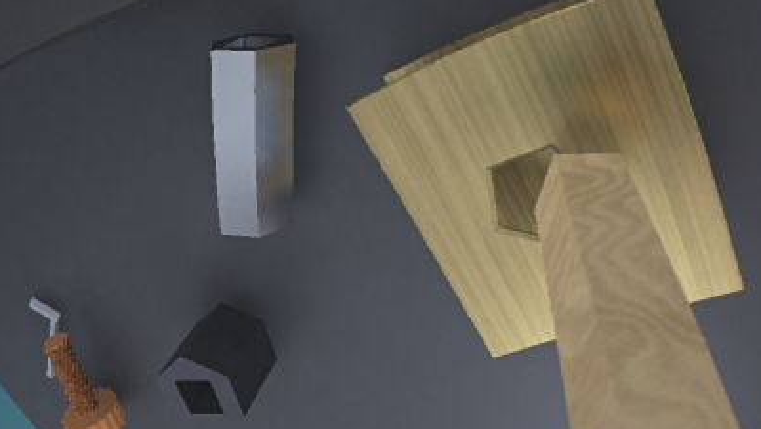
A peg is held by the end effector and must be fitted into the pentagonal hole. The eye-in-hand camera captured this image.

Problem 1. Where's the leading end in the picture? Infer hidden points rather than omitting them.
[585, 190]

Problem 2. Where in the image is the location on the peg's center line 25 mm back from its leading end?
[608, 265]

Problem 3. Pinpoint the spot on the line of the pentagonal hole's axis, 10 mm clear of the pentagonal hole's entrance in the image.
[533, 219]

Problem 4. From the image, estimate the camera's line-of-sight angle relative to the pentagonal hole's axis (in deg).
24

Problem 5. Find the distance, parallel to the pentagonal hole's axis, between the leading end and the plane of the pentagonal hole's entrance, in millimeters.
11.6 mm

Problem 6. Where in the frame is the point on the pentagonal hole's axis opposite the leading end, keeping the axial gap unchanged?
[532, 222]

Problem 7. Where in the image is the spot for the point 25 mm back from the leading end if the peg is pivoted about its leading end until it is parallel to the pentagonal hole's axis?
[580, 256]

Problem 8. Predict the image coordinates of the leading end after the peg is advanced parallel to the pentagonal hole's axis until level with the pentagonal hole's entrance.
[586, 167]

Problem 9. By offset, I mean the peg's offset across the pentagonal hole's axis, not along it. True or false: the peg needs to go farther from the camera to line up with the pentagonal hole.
True

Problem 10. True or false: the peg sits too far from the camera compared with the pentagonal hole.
False

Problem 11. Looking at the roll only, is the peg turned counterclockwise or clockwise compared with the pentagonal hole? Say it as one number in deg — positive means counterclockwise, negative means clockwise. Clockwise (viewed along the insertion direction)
-22

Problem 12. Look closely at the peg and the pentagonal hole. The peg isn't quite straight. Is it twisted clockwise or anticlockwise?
clockwise

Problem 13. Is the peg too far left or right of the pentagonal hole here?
right

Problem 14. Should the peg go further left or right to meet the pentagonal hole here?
left

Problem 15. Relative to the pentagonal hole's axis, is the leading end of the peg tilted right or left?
left

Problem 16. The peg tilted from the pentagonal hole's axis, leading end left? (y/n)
yes

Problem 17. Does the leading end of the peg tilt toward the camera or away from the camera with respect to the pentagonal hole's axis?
toward

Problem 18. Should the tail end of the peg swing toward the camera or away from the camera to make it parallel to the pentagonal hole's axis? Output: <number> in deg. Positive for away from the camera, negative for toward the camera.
-2
